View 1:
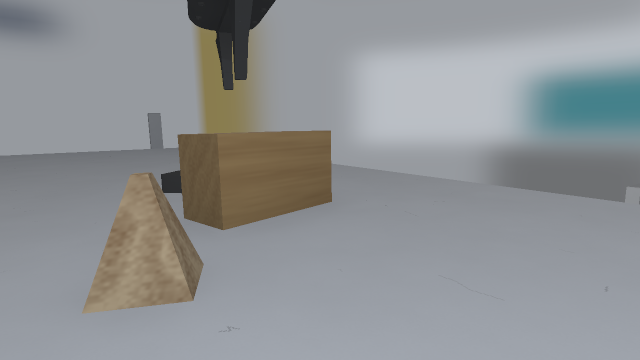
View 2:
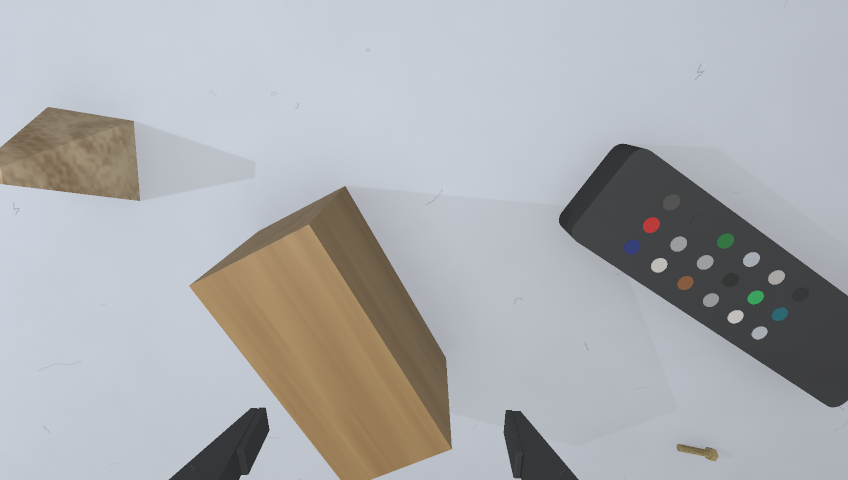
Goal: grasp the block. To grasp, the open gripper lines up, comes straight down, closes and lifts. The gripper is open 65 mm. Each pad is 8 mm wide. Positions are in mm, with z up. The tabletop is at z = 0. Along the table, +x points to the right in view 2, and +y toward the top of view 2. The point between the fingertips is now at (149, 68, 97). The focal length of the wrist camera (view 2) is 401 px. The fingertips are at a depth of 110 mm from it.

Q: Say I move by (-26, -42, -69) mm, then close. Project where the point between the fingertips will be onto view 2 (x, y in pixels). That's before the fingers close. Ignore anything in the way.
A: (349, 378)

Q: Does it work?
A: No.
